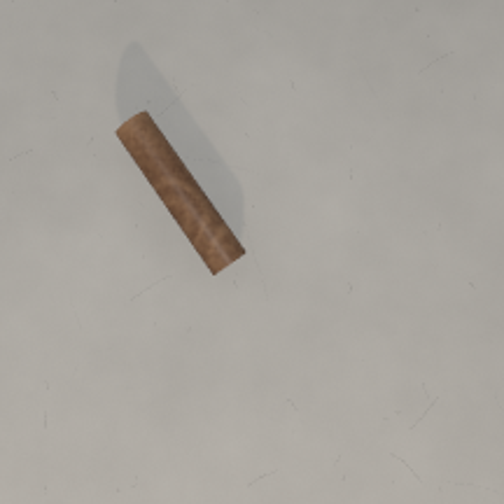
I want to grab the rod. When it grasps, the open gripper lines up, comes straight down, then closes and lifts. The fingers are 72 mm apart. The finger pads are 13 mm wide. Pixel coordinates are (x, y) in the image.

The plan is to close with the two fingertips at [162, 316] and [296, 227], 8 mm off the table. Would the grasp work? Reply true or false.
true
